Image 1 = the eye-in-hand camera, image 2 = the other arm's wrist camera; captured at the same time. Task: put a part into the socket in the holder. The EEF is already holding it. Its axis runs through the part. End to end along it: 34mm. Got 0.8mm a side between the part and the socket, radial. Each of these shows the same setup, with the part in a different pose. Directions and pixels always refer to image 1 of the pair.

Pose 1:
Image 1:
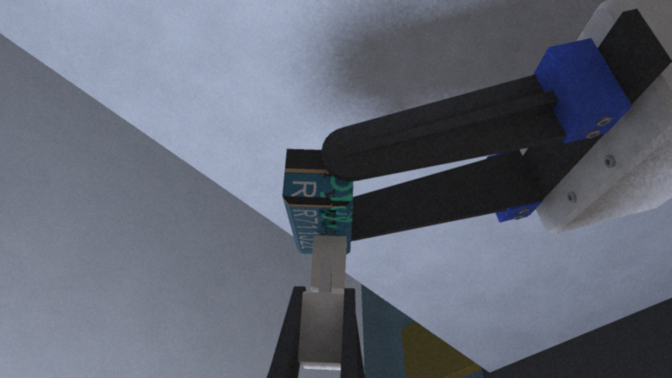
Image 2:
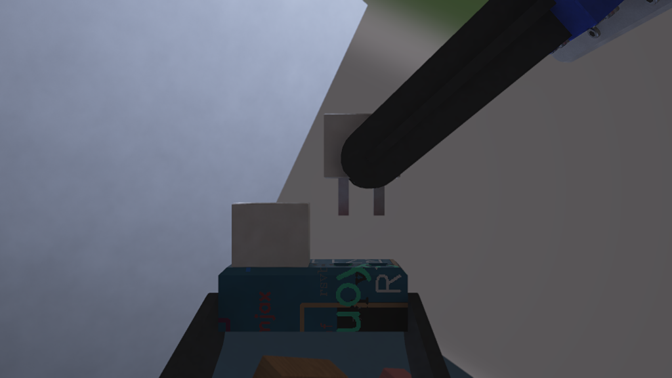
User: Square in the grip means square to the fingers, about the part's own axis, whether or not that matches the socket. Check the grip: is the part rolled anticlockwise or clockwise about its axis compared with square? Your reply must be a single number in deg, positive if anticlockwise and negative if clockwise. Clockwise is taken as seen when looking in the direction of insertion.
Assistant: 0.0
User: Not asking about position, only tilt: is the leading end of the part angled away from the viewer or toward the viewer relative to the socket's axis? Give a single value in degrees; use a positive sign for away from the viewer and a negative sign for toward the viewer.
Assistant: 0.0
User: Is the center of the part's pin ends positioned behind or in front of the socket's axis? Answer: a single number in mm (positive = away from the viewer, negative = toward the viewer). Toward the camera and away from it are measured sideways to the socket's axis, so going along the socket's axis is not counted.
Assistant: 0.0
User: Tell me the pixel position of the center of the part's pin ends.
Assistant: (326, 264)
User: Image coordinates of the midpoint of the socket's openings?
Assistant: (328, 219)
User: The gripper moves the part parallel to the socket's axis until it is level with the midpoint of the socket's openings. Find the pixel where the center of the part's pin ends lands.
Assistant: (328, 219)

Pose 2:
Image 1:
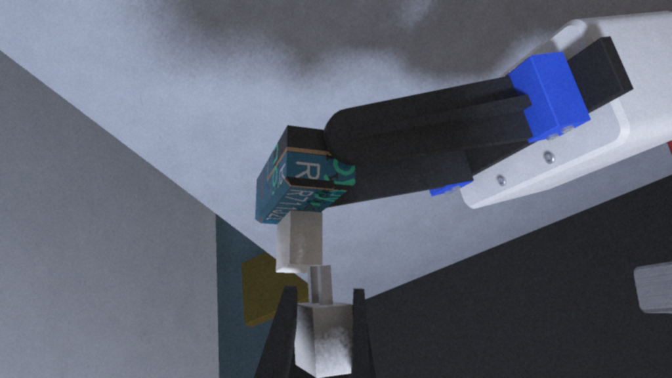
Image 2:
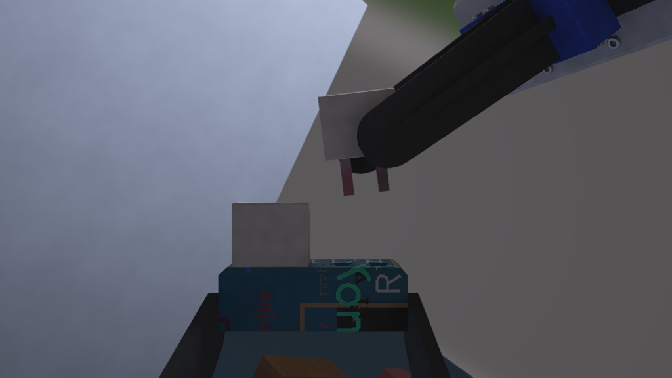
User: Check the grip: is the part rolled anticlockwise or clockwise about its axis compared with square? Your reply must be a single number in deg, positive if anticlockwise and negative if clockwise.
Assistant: -20.5
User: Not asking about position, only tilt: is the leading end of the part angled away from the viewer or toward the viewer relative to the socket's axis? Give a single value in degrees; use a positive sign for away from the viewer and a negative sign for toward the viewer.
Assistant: -7.9
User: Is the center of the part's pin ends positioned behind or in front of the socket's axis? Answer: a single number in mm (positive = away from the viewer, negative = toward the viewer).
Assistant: -2.0
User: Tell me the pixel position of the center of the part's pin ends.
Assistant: (318, 265)
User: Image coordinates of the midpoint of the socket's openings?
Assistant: (319, 198)
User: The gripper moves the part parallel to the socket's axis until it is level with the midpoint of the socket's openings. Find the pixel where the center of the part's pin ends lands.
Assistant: (318, 197)
